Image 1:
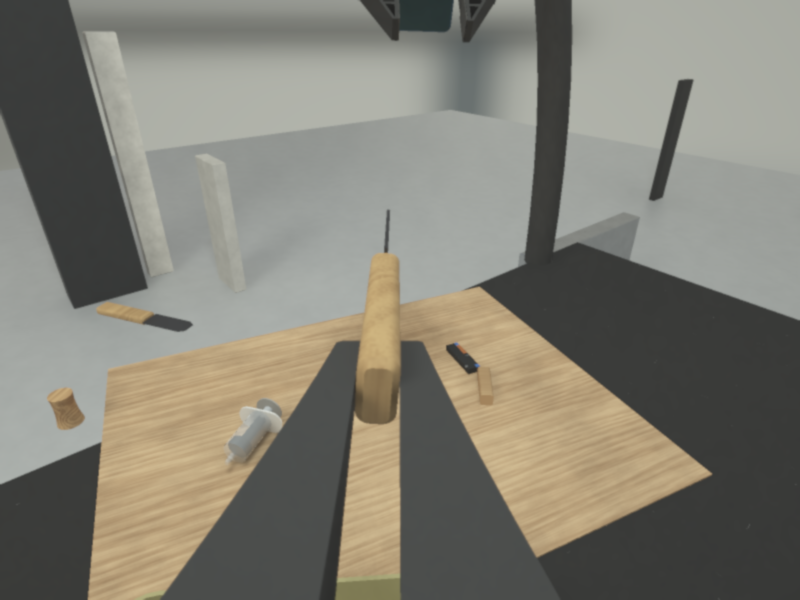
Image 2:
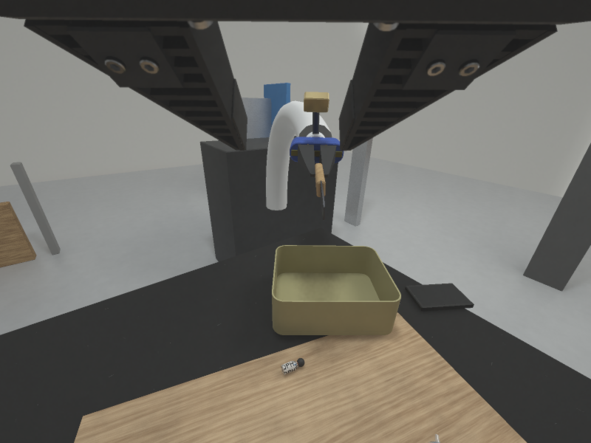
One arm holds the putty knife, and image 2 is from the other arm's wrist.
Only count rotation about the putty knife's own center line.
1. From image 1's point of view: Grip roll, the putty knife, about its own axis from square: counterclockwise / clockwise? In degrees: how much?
clockwise, 4°
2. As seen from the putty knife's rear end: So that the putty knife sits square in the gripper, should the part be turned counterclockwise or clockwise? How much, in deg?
counterclockwise, 4°
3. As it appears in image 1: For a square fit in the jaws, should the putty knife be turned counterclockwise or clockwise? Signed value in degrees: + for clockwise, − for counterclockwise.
-4
